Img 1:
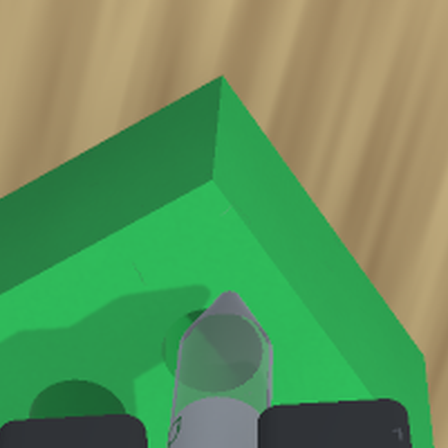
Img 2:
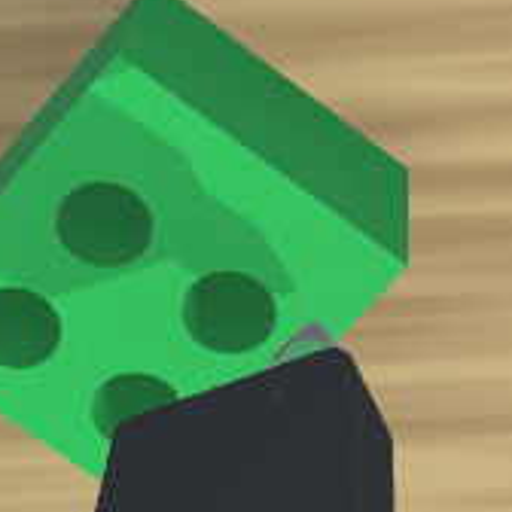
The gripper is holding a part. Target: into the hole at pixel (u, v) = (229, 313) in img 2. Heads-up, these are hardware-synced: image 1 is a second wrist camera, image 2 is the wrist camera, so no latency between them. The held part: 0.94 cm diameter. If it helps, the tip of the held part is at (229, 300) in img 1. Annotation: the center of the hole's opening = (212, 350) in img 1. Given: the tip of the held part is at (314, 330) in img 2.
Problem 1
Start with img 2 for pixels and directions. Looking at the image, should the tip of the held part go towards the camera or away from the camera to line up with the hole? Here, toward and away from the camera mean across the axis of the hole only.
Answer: away
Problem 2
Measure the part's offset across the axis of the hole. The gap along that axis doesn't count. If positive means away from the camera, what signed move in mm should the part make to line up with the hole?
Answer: +2.6 mm
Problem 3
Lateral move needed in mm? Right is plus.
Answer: -9.9 mm
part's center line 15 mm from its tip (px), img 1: (222, 397)
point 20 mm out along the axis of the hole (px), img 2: (206, 427)
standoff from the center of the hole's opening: 4.5 mm
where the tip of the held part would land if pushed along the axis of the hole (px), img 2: (316, 306)
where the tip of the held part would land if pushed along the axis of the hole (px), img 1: (231, 274)
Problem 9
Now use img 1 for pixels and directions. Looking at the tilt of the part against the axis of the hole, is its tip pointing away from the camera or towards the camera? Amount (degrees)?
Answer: 0°
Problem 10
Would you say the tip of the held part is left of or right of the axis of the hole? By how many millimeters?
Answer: 1.4 mm right
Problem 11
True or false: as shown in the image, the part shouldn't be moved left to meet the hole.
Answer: False
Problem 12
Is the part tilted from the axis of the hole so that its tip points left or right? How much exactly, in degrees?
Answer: 0°
